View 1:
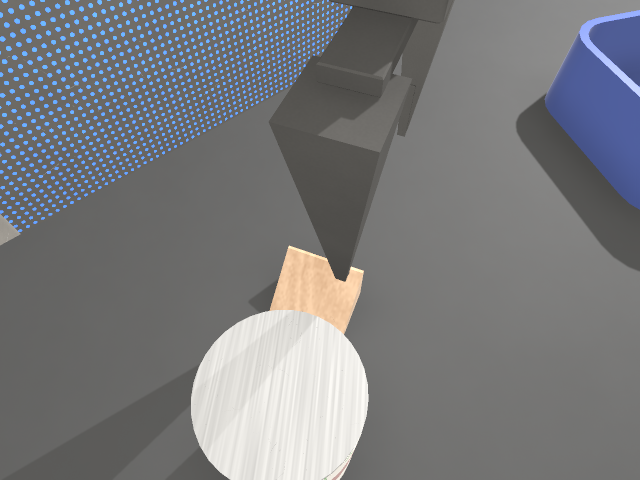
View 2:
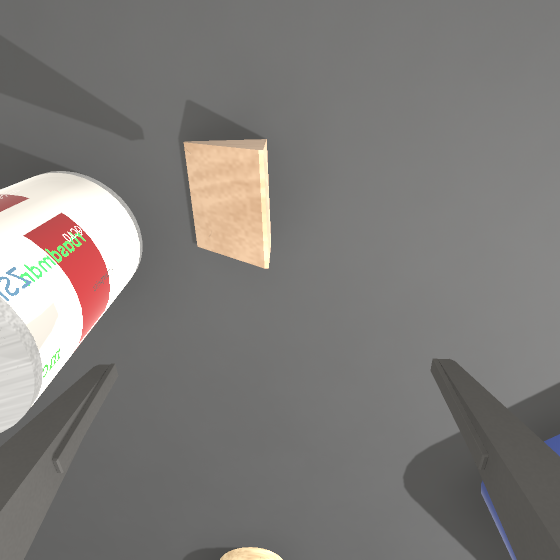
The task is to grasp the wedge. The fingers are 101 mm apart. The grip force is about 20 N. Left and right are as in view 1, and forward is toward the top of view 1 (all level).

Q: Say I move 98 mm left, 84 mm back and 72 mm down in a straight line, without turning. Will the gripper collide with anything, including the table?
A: Yes
